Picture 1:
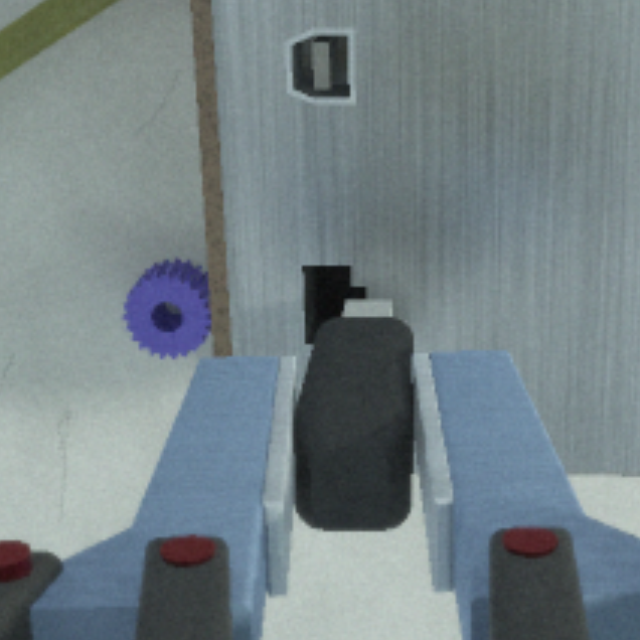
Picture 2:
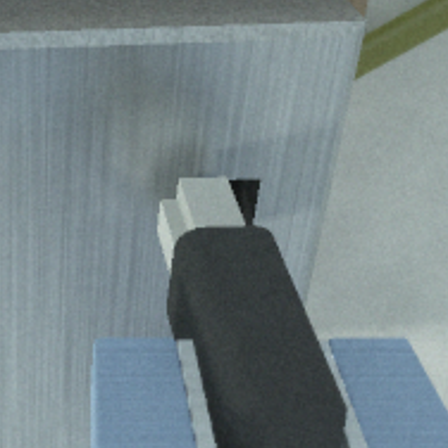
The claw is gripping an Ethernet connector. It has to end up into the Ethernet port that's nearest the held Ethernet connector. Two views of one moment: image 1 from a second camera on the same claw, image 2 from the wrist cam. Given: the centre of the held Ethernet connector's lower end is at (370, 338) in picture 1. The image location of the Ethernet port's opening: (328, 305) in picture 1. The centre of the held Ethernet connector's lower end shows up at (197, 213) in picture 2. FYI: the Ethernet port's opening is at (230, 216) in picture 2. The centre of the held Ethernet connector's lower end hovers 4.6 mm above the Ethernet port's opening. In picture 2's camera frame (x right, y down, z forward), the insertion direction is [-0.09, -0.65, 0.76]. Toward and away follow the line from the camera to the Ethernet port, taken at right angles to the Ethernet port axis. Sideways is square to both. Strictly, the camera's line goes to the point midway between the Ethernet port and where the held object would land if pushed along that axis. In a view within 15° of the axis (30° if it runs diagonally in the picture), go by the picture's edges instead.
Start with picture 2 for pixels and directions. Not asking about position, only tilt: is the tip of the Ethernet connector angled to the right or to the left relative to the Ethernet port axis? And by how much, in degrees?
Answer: right, 3 deg

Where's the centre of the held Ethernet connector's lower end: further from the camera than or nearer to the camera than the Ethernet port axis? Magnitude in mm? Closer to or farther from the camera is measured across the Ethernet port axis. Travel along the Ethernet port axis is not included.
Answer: nearer, 6.1 mm

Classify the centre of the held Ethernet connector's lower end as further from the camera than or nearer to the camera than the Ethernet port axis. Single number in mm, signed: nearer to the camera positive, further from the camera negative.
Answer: 6.1

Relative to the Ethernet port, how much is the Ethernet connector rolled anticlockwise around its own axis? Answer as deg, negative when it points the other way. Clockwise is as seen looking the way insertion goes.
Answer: 0

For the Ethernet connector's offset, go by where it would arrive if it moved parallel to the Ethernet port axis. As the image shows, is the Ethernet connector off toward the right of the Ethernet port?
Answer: No

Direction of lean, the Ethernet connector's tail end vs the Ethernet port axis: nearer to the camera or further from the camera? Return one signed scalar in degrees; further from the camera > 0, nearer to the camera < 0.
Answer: 1

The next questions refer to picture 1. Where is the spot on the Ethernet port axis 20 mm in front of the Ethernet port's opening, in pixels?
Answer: (313, 352)

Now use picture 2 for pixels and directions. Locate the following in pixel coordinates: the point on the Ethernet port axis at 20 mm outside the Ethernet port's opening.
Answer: (267, 292)

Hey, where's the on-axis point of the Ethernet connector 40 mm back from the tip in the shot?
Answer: (262, 402)

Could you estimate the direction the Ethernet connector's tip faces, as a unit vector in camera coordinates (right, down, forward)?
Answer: [-0.06, -0.68, 0.73]

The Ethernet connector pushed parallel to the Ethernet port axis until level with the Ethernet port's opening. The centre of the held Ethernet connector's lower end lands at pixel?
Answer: (190, 197)

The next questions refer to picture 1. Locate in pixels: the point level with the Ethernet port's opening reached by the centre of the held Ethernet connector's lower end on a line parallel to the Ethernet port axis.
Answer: (372, 328)

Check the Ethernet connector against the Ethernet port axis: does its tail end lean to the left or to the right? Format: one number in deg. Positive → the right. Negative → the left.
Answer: 1
